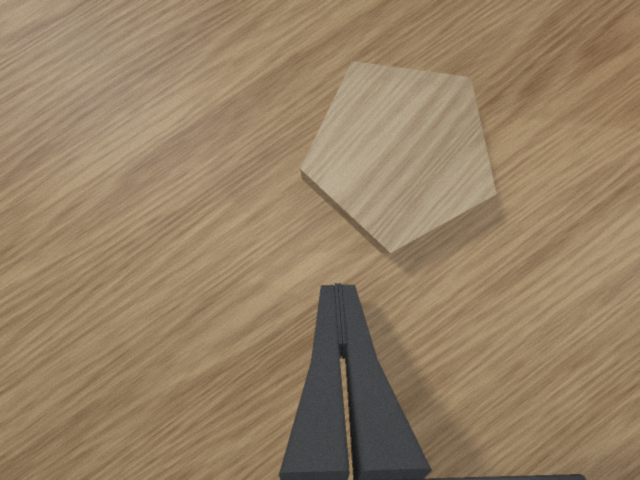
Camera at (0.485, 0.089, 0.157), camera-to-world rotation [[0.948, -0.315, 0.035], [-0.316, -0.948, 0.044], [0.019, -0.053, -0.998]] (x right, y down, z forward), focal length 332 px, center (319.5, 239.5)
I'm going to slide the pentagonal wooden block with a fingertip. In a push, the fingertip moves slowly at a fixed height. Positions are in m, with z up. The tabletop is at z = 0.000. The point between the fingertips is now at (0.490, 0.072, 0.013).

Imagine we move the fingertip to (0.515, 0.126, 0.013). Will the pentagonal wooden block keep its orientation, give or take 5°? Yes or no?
No

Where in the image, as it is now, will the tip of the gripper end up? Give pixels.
(351, 155)

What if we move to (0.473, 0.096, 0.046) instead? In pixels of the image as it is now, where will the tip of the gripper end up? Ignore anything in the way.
(270, 251)

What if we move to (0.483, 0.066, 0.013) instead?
(324, 311)
